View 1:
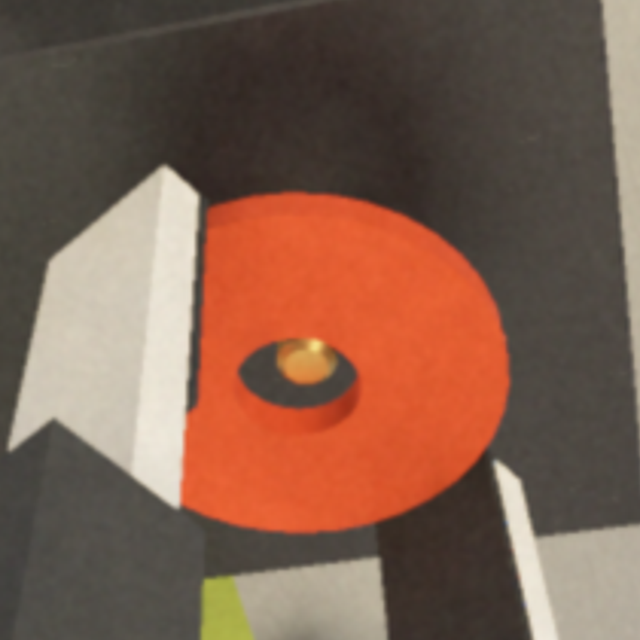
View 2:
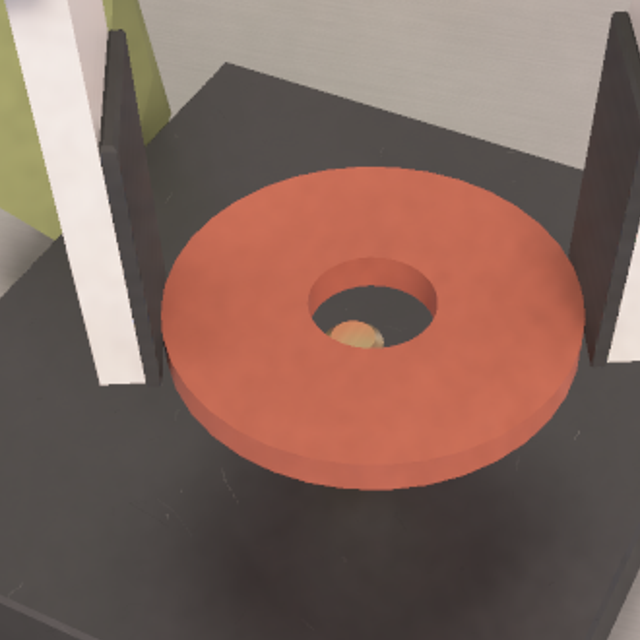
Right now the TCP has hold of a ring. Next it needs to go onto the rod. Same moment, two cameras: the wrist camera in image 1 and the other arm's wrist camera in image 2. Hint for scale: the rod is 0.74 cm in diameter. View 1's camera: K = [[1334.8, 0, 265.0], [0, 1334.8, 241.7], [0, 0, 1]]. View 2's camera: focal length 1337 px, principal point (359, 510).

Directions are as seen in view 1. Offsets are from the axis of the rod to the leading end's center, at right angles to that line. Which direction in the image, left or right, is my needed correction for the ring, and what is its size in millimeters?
Right, 1.1 mm
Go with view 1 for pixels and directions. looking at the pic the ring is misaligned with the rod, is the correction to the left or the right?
to the right
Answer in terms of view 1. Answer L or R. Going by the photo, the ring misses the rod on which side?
L
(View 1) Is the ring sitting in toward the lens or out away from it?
in
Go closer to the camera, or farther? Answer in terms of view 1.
Farther.
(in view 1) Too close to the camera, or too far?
Too close.
